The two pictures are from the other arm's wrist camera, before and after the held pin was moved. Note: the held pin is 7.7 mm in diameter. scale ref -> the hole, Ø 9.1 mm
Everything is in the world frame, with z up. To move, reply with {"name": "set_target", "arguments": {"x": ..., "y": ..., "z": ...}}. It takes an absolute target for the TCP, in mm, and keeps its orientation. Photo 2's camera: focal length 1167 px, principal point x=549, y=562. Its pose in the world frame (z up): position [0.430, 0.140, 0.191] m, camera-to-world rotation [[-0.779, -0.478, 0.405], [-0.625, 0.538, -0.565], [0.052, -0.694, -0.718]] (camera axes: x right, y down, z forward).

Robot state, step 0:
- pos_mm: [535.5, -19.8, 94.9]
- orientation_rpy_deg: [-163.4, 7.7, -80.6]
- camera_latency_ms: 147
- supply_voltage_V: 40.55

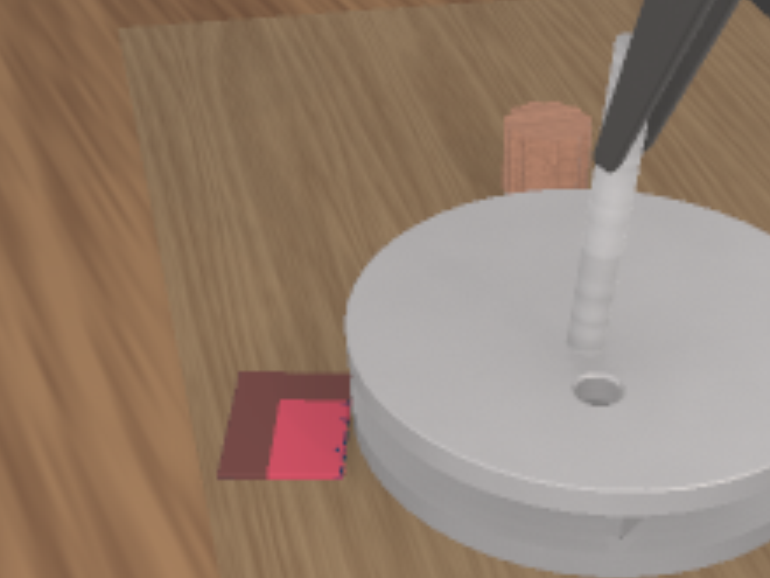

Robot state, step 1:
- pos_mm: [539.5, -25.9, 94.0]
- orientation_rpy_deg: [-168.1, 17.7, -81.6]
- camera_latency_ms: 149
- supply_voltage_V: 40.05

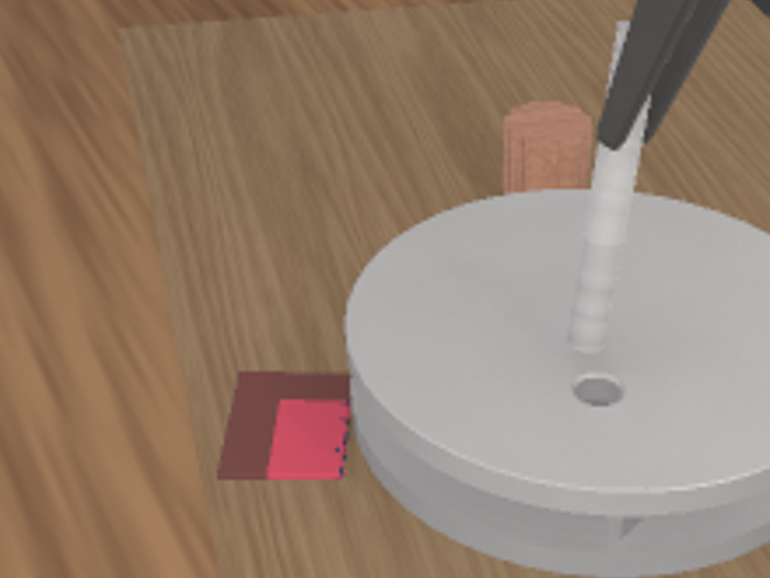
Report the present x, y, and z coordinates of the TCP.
[539.5, -25.9, 94.0]
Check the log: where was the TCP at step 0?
[535.5, -19.8, 94.9]
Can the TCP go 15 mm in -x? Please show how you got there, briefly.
Now at [539.5, -25.9, 94.0]
Move by [-15.0, 0.0, 0.0]
x: 539.5 - 15.0 = 524.5
y: -25.9 + 0.0 = -25.9
z: 94.0 + 0.0 = 94.0
Answer: {"name": "set_target", "arguments": {"x": 524.5, "y": -25.9, "z": 94.0}}
